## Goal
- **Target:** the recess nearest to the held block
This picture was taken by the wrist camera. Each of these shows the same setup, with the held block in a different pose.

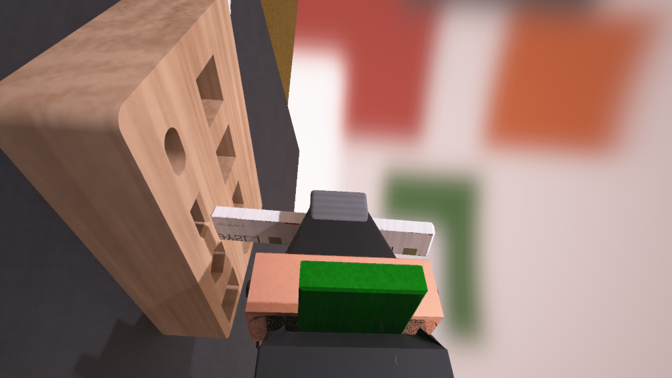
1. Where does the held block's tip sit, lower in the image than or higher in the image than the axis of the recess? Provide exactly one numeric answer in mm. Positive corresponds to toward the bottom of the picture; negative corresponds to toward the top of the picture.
1.9

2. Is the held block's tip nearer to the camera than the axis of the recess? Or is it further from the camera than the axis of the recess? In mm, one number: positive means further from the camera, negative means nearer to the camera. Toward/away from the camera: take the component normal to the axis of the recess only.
-0.3

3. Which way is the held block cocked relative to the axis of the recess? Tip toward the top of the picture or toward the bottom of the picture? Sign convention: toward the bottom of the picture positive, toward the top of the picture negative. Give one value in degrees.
-1

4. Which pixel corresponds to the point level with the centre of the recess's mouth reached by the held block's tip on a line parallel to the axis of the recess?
(200, 221)

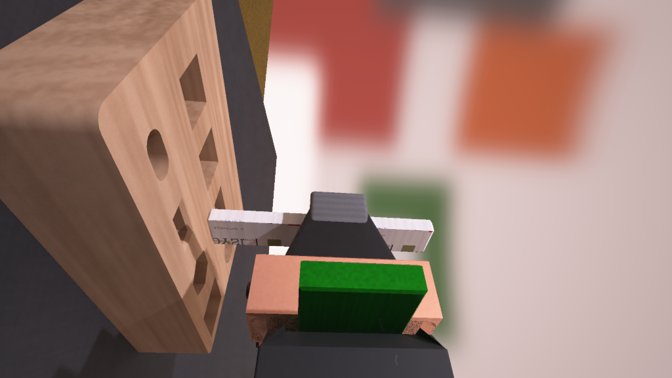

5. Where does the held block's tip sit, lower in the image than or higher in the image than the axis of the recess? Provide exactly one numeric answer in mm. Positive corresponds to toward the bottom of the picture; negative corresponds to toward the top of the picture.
0.0

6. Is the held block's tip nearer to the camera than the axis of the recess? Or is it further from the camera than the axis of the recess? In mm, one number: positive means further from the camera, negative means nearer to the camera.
0.0

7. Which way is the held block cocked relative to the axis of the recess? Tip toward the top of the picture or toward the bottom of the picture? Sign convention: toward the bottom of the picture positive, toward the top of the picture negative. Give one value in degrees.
0

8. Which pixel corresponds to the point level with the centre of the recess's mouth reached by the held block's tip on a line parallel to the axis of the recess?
(183, 225)

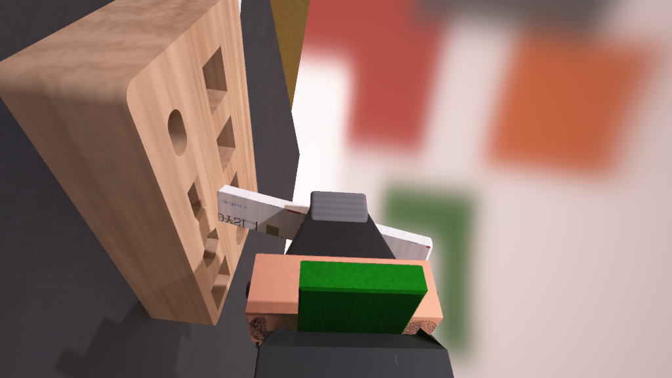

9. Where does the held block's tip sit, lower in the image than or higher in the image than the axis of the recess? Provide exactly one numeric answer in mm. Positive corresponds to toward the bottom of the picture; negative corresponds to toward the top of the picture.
-0.5

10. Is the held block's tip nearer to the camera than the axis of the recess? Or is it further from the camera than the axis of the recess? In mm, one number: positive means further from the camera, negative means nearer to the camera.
-2.9

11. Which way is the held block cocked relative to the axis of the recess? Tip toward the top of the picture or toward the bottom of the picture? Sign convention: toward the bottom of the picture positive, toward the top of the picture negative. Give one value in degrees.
-7

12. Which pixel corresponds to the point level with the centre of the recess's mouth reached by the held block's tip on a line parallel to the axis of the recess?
(194, 199)

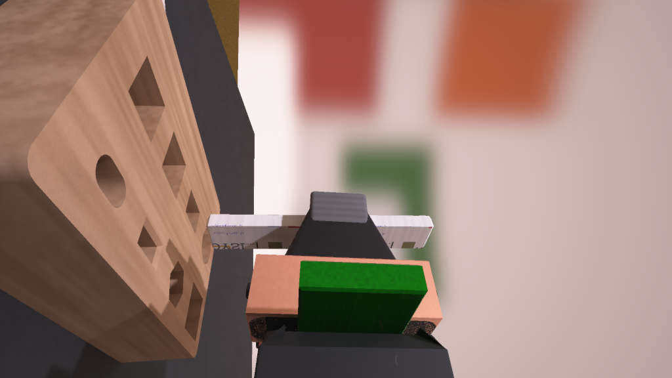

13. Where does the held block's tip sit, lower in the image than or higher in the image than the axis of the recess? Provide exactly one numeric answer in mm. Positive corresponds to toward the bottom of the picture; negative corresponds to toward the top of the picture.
-3.8

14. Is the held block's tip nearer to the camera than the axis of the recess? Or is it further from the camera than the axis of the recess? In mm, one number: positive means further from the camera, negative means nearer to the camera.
2.6

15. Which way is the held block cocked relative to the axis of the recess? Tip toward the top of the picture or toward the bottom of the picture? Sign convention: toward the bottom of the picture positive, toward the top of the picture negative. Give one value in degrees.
-1

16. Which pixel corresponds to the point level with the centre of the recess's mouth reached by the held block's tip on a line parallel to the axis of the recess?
(154, 233)

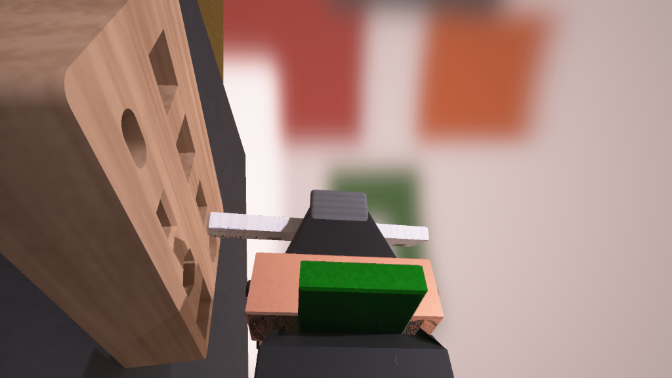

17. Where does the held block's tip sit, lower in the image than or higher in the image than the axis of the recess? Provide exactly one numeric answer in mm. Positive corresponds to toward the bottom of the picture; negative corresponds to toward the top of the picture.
2.3

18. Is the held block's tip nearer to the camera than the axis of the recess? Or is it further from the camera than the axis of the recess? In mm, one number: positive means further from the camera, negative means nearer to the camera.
1.0

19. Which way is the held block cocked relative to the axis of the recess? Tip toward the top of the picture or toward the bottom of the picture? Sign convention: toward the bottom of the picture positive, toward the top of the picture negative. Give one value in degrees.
-7

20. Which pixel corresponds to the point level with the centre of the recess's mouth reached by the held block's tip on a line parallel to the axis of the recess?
(168, 226)

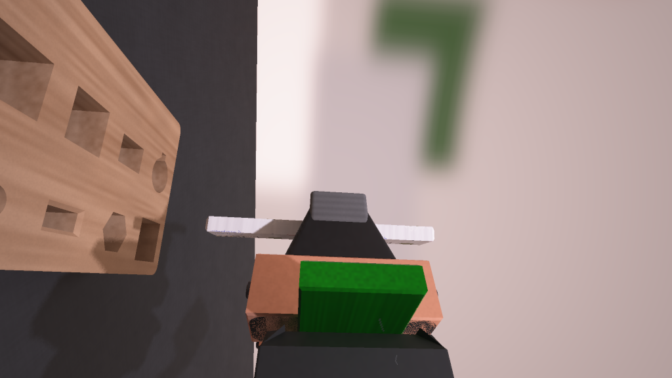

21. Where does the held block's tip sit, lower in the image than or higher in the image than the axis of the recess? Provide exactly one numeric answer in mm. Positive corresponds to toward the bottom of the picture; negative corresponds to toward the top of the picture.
0.1

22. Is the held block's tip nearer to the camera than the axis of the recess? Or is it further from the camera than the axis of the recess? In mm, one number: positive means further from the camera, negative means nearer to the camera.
-0.3

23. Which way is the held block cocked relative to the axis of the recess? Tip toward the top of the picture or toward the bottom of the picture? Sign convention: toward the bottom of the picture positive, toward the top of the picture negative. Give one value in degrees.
0

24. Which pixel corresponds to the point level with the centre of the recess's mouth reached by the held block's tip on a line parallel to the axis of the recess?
(64, 219)
